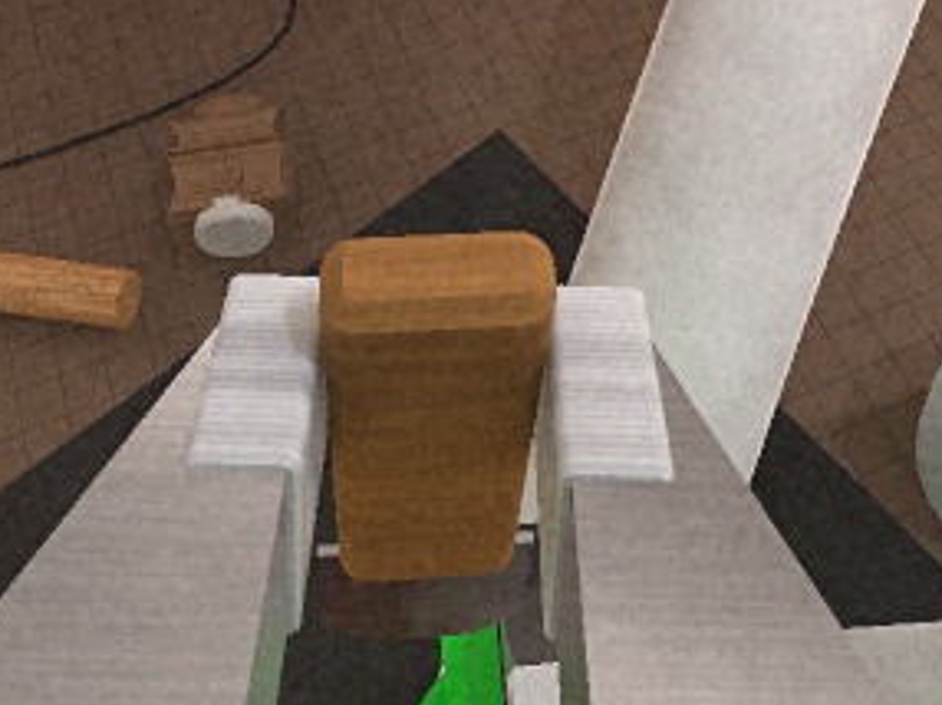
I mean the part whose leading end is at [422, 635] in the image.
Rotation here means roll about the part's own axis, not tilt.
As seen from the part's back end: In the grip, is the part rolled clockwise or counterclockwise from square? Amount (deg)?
5.2° counterclockwise

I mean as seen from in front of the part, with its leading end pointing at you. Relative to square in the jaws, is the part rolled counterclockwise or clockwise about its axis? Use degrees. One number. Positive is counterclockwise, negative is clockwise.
-5.2

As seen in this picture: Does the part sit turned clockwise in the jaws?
no
